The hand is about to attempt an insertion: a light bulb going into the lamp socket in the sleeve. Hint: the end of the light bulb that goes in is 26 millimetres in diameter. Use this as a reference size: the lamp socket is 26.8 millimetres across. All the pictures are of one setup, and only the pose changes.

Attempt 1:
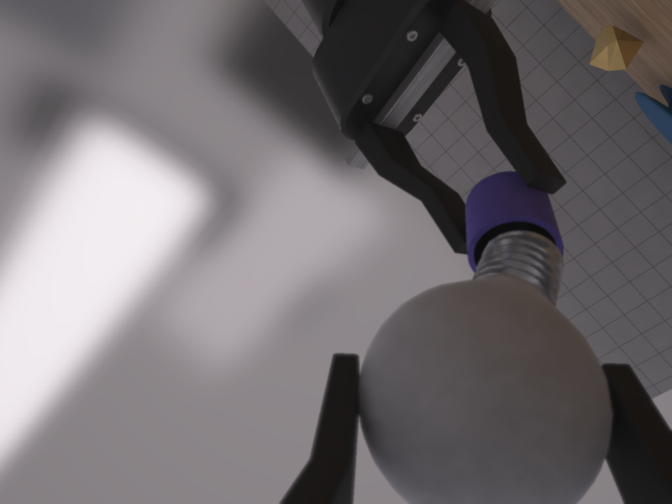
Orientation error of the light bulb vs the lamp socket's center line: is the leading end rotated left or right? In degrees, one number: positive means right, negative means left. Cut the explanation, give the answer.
16
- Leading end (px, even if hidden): (523, 260)
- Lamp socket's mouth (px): (514, 254)

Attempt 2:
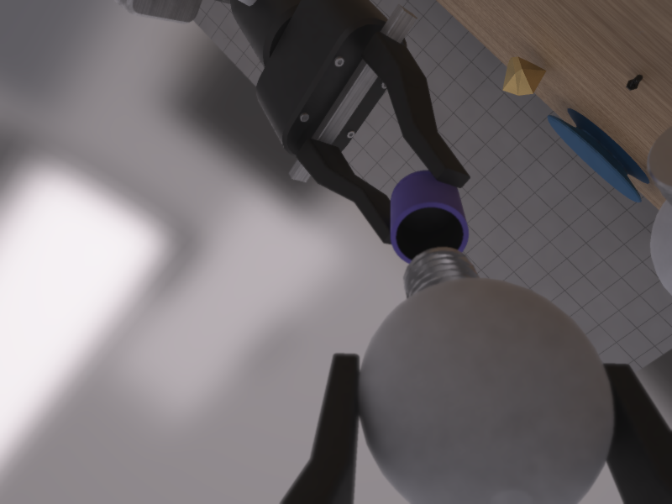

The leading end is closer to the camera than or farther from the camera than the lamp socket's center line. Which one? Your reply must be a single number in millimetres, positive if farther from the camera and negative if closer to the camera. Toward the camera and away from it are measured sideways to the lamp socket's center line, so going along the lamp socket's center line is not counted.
1.3

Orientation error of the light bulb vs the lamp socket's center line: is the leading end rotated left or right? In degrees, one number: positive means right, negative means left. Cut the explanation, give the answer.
-5
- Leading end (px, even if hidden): (439, 277)
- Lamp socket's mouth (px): (429, 236)

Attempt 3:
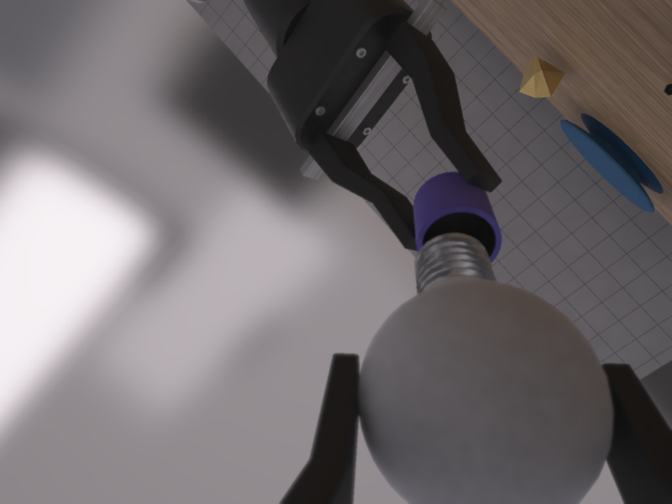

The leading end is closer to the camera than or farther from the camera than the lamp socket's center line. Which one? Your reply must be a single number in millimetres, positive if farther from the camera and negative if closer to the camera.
-1.2

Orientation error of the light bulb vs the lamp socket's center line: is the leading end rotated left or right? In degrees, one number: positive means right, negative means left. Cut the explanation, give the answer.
0
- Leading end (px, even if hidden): (451, 262)
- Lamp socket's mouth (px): (458, 243)

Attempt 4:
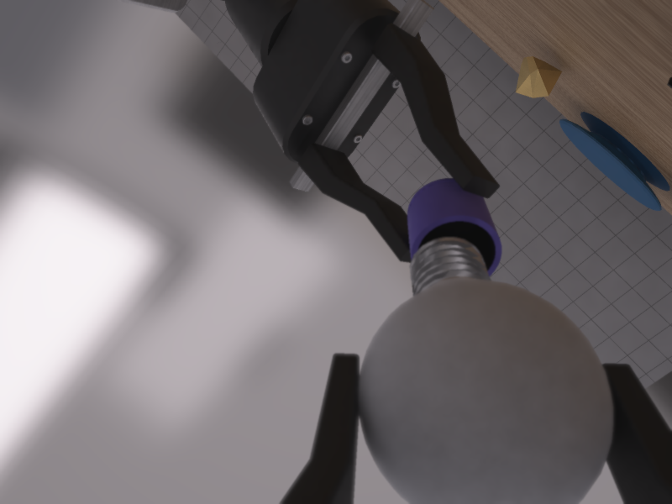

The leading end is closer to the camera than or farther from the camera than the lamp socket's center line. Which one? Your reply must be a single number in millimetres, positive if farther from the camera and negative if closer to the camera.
3.7

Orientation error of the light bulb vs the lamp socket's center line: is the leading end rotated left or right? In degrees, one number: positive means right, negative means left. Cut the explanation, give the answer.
-1
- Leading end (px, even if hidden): (446, 266)
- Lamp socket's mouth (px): (455, 254)

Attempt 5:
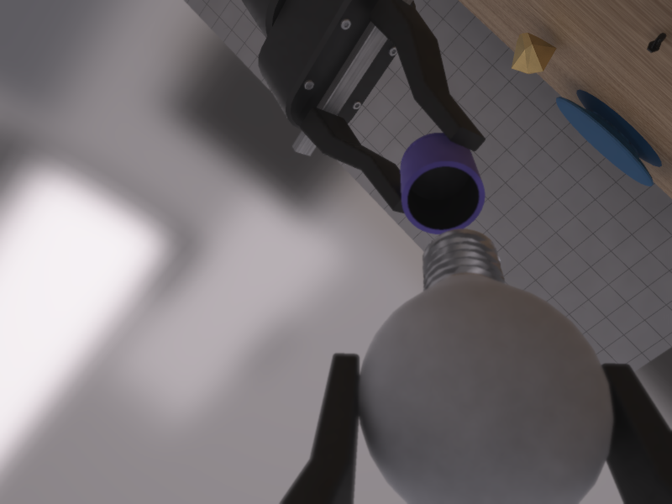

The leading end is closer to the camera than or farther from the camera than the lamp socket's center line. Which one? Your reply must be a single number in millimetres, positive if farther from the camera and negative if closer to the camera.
11.1

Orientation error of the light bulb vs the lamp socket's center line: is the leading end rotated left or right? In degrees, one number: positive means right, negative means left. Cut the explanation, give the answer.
3
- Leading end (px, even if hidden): (460, 258)
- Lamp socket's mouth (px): (442, 199)

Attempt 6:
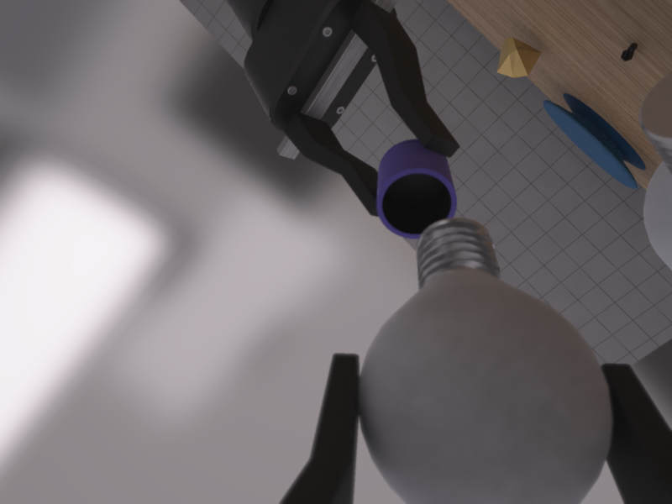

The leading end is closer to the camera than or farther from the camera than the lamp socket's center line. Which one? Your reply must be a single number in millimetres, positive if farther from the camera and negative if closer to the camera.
3.1

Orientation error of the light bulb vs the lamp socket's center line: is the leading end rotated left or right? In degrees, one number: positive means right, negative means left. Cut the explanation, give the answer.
2
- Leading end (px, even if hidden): (453, 245)
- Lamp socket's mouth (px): (416, 205)

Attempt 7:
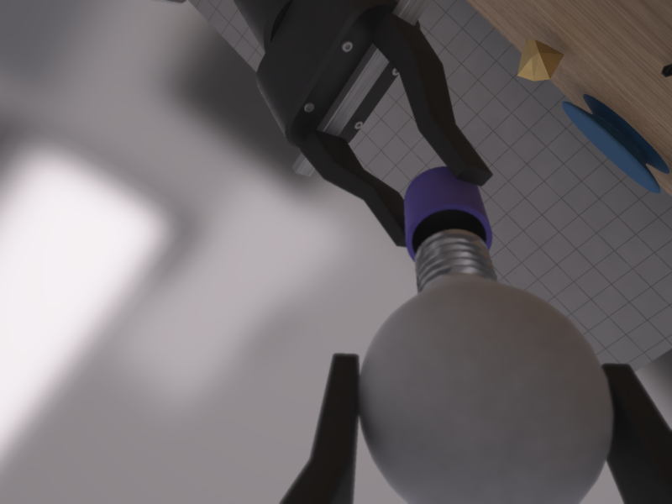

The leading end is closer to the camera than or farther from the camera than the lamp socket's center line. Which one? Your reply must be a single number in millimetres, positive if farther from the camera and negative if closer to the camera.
0.4

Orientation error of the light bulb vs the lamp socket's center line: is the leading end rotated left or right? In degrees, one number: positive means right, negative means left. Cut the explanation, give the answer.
0
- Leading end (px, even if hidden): (451, 258)
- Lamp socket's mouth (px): (448, 241)

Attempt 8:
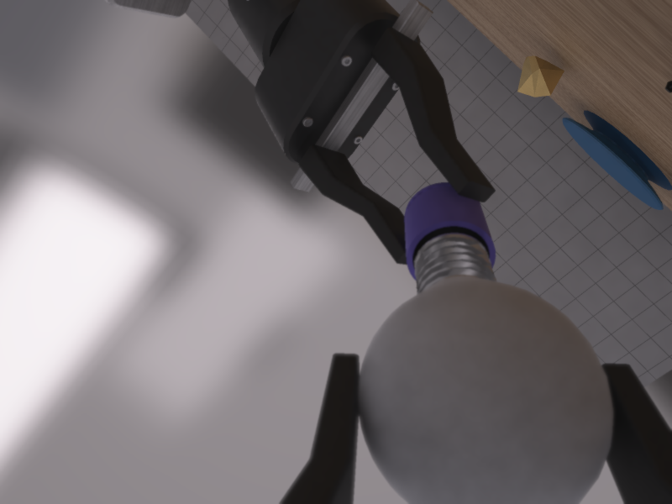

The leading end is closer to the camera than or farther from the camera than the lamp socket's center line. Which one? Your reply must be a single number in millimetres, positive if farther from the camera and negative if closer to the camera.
0.0

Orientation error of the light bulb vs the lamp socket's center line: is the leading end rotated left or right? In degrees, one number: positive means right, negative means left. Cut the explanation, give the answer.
0
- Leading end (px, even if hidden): (451, 262)
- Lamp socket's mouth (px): (450, 258)
